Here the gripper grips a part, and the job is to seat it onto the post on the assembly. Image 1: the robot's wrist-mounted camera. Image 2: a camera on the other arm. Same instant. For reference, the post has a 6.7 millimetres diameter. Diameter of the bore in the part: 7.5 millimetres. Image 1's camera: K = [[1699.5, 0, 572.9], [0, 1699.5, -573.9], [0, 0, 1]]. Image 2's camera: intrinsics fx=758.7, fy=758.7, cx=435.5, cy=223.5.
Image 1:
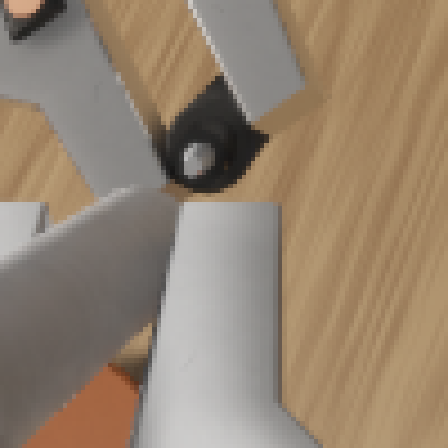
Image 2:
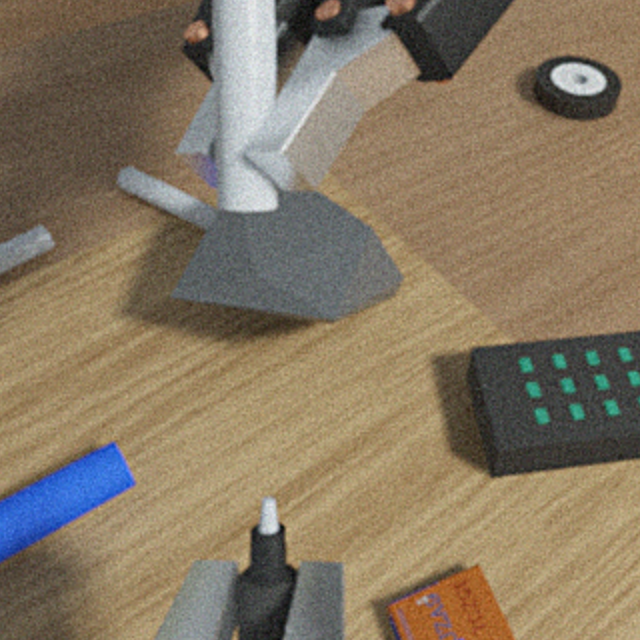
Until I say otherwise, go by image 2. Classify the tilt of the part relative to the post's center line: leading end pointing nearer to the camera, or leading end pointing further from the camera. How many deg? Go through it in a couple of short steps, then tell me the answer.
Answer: If it were straight, the part would be seen about 88° from end-on
It's seen about 84° from end-on
Its back end leans 88 - 84 = 4° nearer to the camera, so its leading end points further from the camera
Answer: Further, 4°
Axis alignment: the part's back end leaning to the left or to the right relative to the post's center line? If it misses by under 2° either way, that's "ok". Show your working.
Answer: Leading end at [247, 208]
30 mm back along its center line: [244, 27]
If it were straight, that would be at [247, 29]
The difference has a component of 3.5 px to the left
At about 6.21 px/mm, that's 3.5 / 6.21 = 0.6 mm
Its back end leans asin(0.6 / 30) = 1° that way, so its leading end points to the right
Answer: ok
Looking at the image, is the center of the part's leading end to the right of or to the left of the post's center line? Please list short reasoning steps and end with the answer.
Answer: Leading end at [247, 208], post at [268, 499]
Gap along the axis ≈ 50.3 mm
Pushed straight on, it lands at [246, 498]
Its miss has a component of 22.0 px to the left
Scale that way ≈ 5.94 px/mm
Offset = 22.0 / 5.94 = 3.7 mm
Answer: Left
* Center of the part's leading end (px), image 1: [136, 250]
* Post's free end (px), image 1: [191, 166]
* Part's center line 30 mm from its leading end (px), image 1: [34, 327]
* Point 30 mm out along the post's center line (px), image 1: [140, 225]
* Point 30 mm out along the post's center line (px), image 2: [269, 327]
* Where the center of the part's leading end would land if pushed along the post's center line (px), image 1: [222, 146]
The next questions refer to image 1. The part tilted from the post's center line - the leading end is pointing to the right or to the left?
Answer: Right
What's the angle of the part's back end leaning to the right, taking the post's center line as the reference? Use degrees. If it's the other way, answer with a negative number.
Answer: -2
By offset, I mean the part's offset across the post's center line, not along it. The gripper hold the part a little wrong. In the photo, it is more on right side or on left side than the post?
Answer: Right side
